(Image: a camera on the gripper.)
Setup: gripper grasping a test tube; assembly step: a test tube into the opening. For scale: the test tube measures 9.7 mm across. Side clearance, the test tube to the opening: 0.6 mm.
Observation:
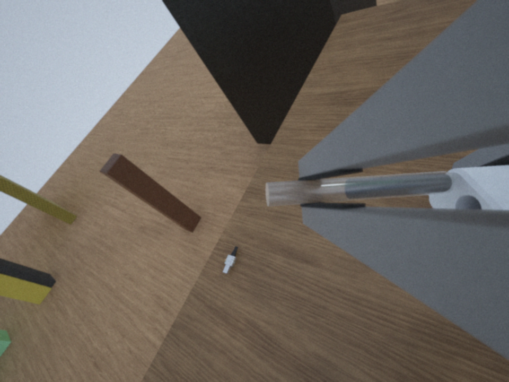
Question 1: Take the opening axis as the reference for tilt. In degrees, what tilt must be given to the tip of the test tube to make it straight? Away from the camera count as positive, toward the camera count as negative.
+7°
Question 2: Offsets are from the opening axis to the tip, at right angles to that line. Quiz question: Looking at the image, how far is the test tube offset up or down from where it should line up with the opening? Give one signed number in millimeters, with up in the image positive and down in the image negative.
+12 mm
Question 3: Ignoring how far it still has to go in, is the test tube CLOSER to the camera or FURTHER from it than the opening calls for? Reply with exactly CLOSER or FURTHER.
FURTHER
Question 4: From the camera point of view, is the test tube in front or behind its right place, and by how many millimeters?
Behind, 3 mm
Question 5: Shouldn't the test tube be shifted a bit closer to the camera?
Yes
